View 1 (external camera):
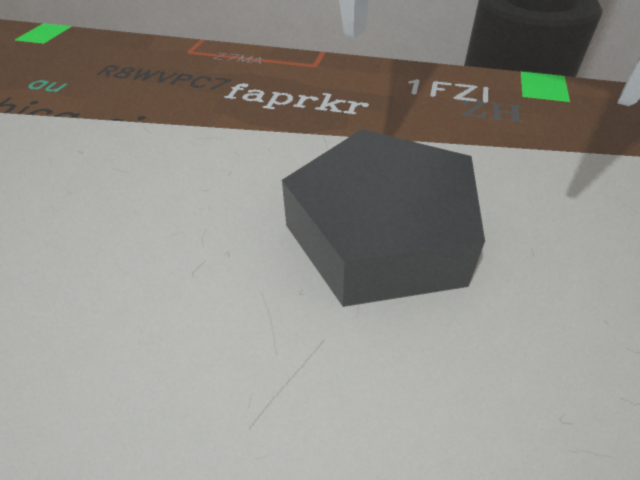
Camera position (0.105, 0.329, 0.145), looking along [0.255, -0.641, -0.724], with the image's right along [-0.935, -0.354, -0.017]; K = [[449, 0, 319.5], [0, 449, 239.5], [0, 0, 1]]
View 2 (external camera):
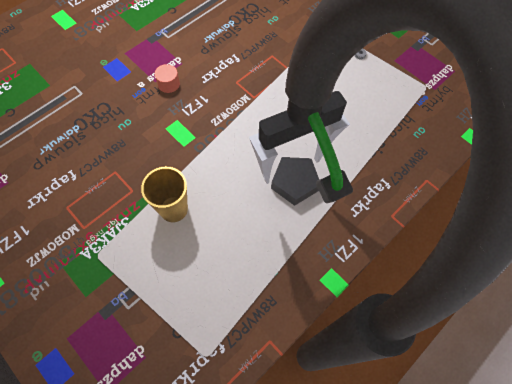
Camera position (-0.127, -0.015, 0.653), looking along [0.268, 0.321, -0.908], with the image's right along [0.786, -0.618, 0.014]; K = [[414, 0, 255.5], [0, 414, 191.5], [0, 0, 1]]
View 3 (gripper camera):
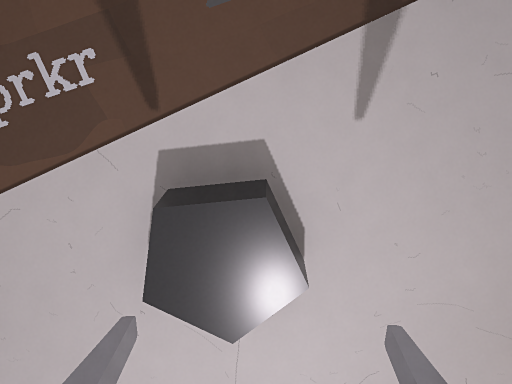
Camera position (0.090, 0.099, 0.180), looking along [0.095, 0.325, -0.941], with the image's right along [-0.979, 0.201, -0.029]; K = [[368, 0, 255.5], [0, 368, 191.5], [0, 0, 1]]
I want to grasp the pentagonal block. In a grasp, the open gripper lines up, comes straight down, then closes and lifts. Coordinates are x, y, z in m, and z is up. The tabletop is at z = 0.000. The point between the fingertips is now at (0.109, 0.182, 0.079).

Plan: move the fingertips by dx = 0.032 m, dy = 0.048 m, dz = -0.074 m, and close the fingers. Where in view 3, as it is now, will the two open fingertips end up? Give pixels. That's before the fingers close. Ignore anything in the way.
(151, 314) and (296, 318)

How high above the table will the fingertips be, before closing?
0.006 m

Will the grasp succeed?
No
